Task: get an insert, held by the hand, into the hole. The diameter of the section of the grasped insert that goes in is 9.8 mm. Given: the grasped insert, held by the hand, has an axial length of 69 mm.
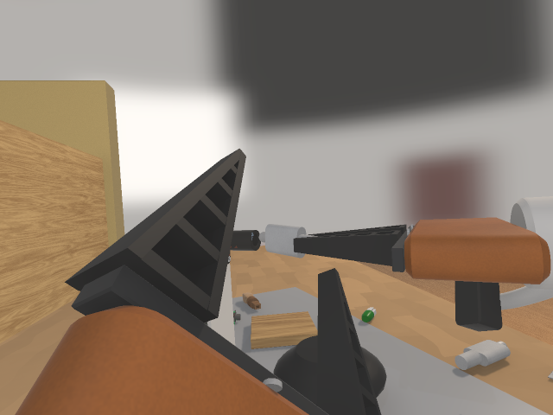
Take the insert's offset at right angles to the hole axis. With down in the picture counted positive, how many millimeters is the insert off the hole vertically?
-3 mm
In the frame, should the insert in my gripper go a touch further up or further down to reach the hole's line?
down
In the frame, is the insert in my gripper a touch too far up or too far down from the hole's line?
up
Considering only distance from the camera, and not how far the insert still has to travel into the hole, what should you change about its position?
Move it closer to the camera
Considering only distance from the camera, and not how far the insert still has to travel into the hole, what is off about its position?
It is too far from the camera
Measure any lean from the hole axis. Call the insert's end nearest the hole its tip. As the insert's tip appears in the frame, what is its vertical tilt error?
Tip tilted up
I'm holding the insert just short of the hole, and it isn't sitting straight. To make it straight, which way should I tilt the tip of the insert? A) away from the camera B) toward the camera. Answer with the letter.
B
